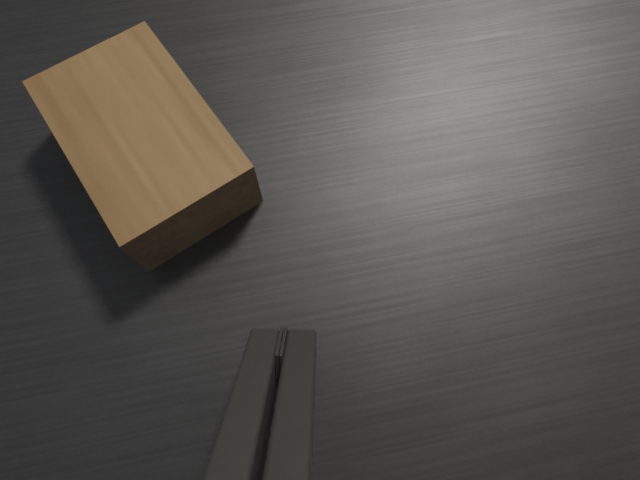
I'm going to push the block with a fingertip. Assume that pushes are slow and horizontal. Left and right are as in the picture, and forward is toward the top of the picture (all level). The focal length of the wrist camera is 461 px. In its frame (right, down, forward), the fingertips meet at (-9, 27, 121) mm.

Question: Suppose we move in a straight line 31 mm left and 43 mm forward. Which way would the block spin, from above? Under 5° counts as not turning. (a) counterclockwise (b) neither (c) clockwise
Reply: b

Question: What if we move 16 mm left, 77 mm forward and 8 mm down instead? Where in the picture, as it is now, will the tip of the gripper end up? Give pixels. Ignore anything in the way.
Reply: (244, 117)
